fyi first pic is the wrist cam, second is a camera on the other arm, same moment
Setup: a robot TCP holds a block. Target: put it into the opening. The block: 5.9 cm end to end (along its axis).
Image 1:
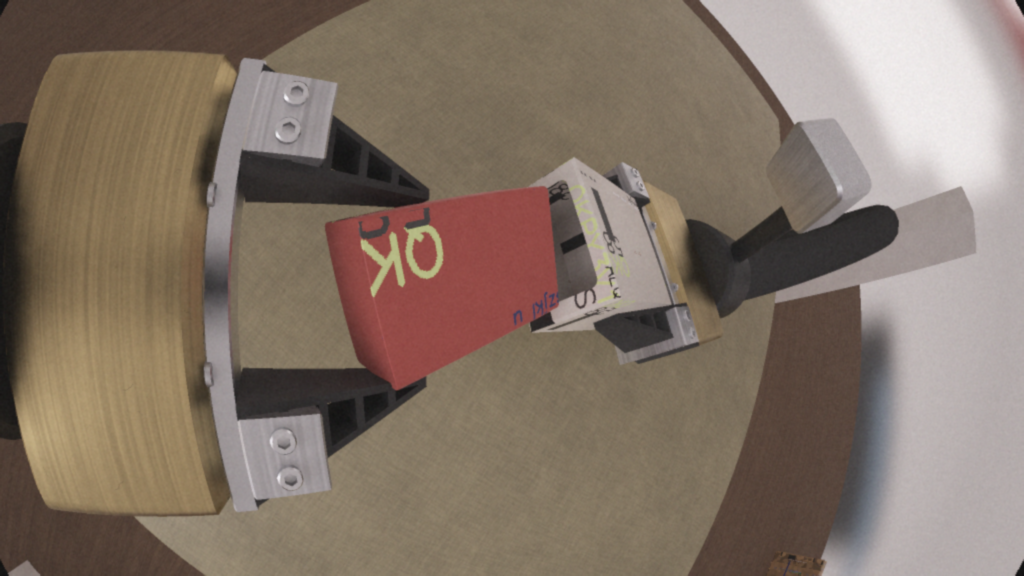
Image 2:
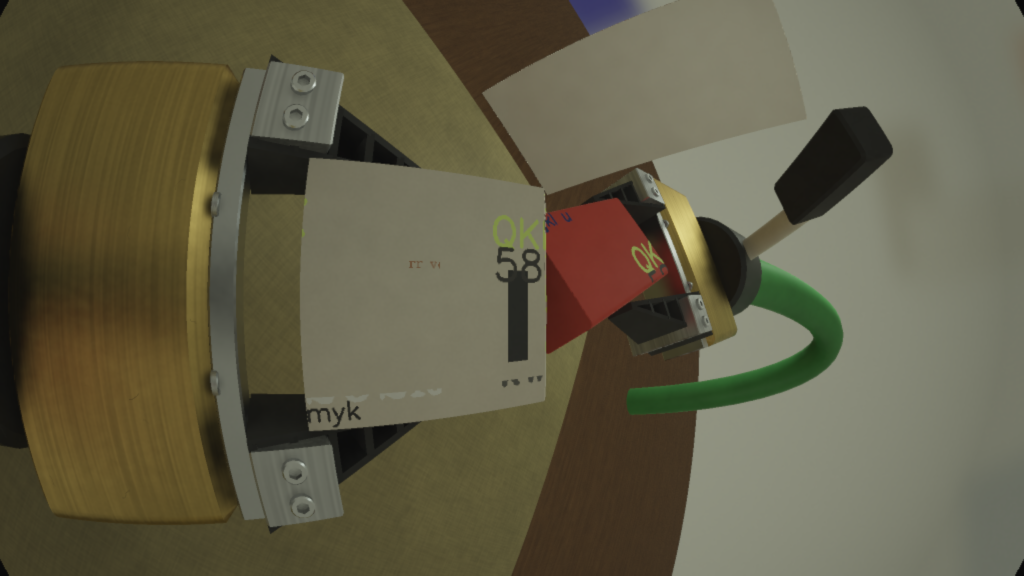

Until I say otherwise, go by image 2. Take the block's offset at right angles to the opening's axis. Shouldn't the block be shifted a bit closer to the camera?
Yes

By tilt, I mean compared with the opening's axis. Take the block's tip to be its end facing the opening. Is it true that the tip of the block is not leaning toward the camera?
No

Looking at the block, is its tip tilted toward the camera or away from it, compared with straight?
toward

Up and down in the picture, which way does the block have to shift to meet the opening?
Down

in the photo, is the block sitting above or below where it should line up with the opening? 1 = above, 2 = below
1

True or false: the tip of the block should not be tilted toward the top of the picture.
False

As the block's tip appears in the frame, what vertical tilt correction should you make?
Tip tilted up

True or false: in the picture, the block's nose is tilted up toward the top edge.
False
